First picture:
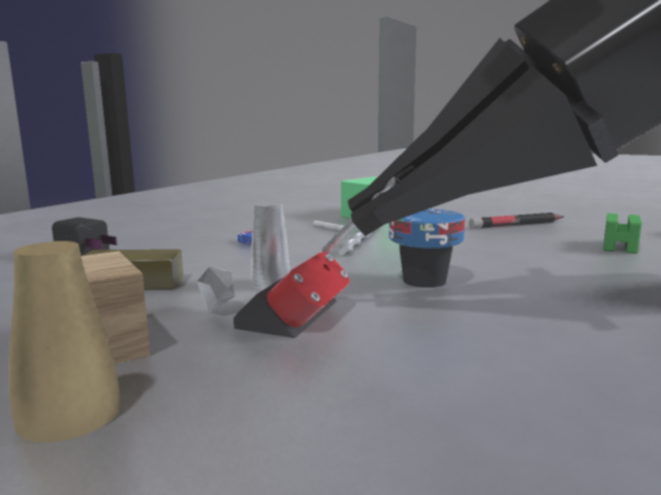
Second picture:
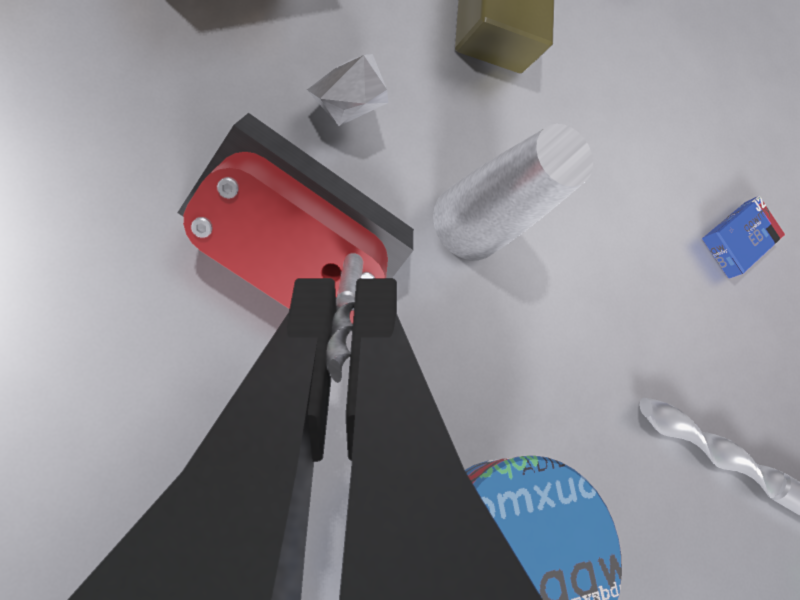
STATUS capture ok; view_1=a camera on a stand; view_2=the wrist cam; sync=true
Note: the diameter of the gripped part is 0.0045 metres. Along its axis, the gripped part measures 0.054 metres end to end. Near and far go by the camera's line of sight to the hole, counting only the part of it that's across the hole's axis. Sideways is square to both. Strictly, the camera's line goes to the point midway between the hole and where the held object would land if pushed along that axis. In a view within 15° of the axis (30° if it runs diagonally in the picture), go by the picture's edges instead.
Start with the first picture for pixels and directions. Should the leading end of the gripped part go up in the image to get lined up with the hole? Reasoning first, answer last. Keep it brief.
Leading end at x=324, y=251, hole at x=326, y=267
Gap along the axis ≈ 4.1 mm
Pushed straight in, it lands at x=319, y=256
Its miss has a component of 12.7 px up in the image
Scale that way ≈ 1.93 px/mm
Offset = 12.7 / 1.93 = 6.6 mm
Answer: No

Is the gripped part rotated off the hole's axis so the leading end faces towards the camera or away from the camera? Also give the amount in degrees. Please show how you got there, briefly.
If it were straight, the gripped part would be seen about 64° from end-on
It's seen about 65° from end-on
Its rear end leans 65 - 64 = 1° away from the camera, so its leading end points towards the camera
Answer: 1° towards

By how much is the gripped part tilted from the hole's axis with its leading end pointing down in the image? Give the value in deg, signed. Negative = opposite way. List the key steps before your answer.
Leading end at x=324, y=251
50 mm back along its center line: x=391, y=185
If it were straight, that would be at x=391, y=186
The difference has a component of 1.0 px up in the image
At about 2.08 px/mm, that's 1.0 / 2.08 = 0.5 mm
Its rear end leans asin(0.5 / 50) = 1° that way, so its leading end points down in the image
Answer: 1
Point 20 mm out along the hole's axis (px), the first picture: x=352, y=242
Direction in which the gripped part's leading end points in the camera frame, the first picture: [-0.64, 0.65, 0.41]
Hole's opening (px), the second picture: x=331, y=272
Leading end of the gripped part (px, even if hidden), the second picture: x=353, y=262
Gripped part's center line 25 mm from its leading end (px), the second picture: x=346, y=303
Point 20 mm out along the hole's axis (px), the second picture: x=322, y=305
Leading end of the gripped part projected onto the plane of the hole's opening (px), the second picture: x=354, y=256
